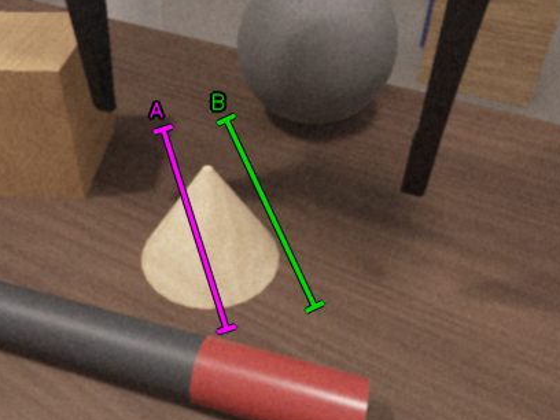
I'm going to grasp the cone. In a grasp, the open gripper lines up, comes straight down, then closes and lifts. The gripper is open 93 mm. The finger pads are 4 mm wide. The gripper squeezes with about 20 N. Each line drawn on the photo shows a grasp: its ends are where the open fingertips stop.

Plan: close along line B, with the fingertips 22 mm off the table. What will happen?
The fingers miss it, and close on air.
